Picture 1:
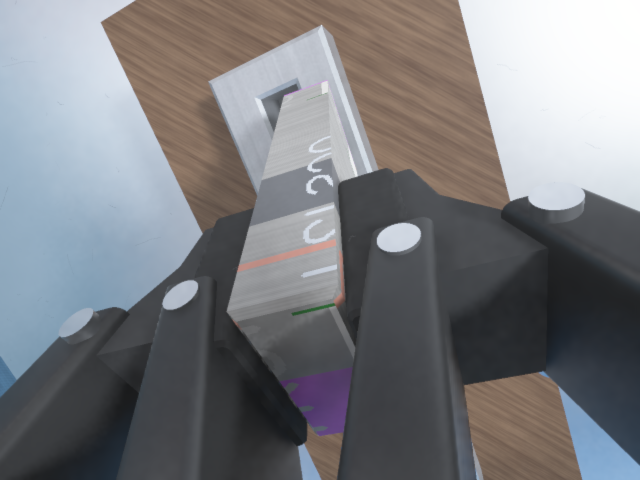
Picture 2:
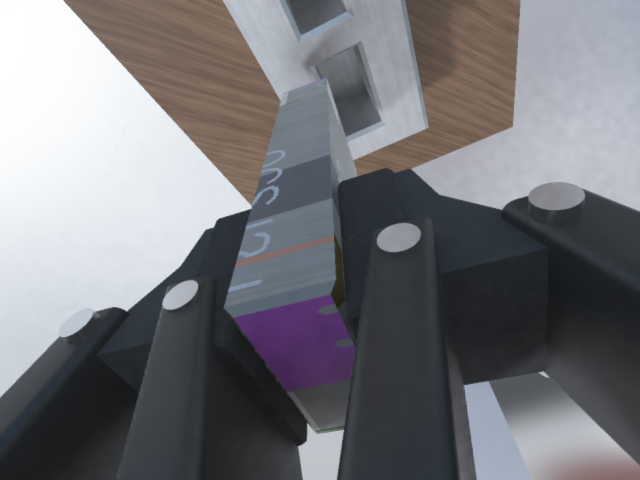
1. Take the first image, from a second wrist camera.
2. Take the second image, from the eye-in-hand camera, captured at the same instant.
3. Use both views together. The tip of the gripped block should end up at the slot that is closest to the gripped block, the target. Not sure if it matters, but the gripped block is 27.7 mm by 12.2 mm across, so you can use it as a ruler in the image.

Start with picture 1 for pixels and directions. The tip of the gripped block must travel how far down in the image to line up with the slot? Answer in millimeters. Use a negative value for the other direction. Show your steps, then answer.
Leading end at [322, 134], slot at [294, 135]
Gap along the axis ≈ 12.3 mm
Pushed straight in, it lands at [330, 131]
Its miss has a component of 4.4 px up in the image
Scale that way ≈ 3.24 px/mm
Offset = 4.4 / 3.24 = 1.4 mm
Answer: 1.4
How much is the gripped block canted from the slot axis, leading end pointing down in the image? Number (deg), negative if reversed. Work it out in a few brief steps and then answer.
Leading end at [322, 134]
50 mm back along its center line: [323, 241]
If it were straight, that would be at [263, 159]
The difference has a component of 84.3 px down in the image
At about 5.72 px/mm, that's 84.3 / 5.72 = 14.7 mm
Its back end leans asin(14.7 / 50) = 17° that way, so its leading end points up in the image
Answer: -17
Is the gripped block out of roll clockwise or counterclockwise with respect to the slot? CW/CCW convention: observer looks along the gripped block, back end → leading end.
Clockwise
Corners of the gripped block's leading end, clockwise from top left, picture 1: [288, 96], [325, 83], [352, 168], [320, 178]
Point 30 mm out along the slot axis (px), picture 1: [262, 145]
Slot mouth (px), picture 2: [351, 98]
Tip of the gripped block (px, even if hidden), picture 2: [321, 132]
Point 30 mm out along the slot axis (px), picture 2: [380, 166]
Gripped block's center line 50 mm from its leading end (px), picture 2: [322, 239]
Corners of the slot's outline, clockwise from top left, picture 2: [315, 68], [358, 47], [382, 123], [346, 139]
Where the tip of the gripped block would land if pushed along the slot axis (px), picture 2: [313, 106]
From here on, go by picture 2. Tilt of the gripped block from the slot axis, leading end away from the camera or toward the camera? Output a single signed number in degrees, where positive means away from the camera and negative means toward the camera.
20
